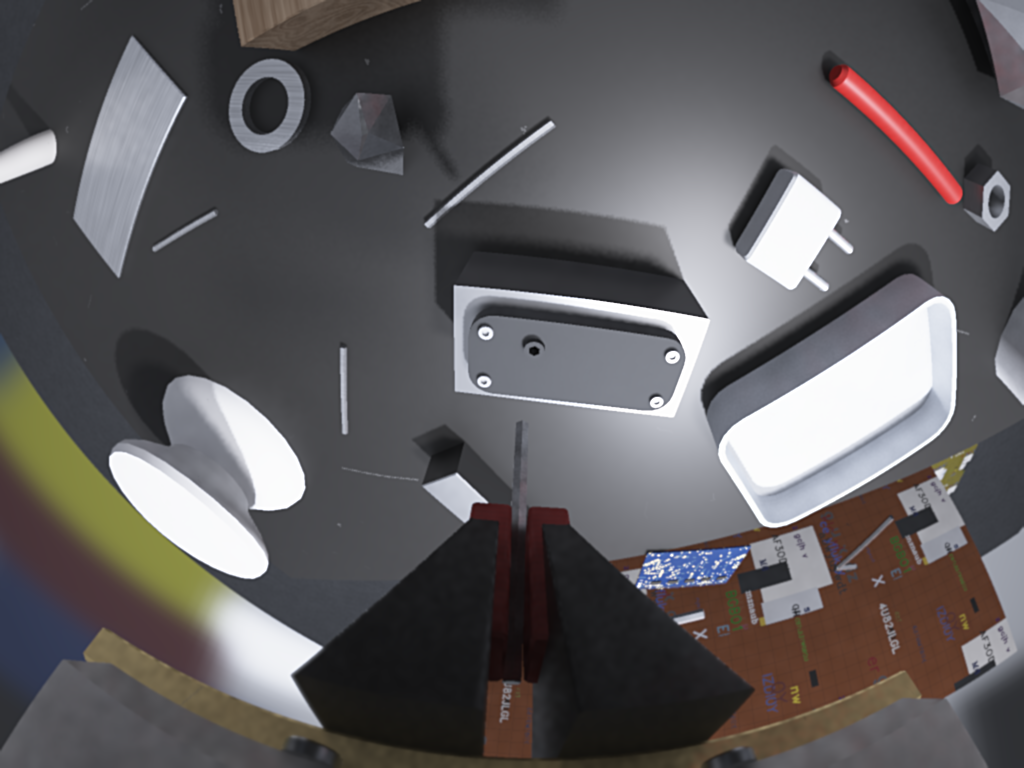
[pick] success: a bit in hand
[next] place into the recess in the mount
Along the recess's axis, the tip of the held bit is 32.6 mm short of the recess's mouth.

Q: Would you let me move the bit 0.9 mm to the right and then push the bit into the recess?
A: Not yet. Swing the bit's back end 3° to the left, pivoting on its tip. Then make that move, and slide it straight in.
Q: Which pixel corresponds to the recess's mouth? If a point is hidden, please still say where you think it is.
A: (534, 351)
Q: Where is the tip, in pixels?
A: (522, 424)
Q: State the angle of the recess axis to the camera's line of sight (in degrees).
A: 32°
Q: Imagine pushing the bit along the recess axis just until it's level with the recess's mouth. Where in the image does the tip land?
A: (531, 350)
